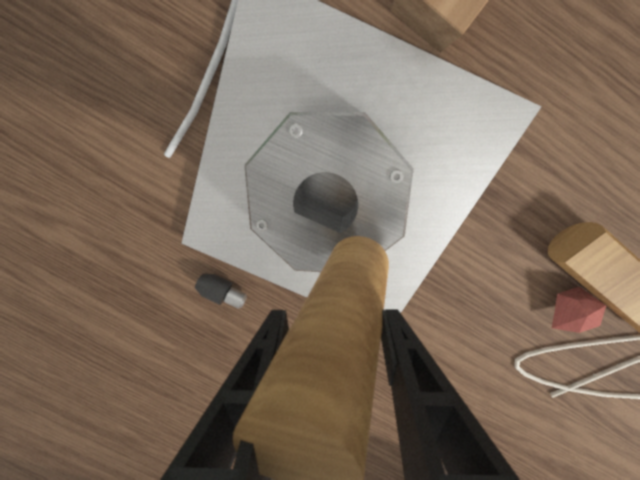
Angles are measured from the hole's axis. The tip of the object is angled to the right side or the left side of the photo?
It is angled to the right side.
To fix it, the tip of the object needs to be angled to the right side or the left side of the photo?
It needs to be angled to the left side.
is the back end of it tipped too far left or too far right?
left
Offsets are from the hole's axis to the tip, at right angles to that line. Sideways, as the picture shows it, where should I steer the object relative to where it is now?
Further left
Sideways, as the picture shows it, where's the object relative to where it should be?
Too far right
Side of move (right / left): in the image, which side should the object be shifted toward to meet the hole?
Left
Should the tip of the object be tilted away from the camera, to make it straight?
Yes
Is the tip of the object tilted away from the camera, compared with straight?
No
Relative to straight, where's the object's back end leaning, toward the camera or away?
It's leaning away from the camera.
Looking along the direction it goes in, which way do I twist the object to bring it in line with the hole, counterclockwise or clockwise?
Twist it 25° clockwise.
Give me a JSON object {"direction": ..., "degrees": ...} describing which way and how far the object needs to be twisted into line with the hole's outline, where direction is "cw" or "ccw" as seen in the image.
{"direction": "cw", "degrees": 25}
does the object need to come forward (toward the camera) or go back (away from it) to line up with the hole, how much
forward, 22.0 mm
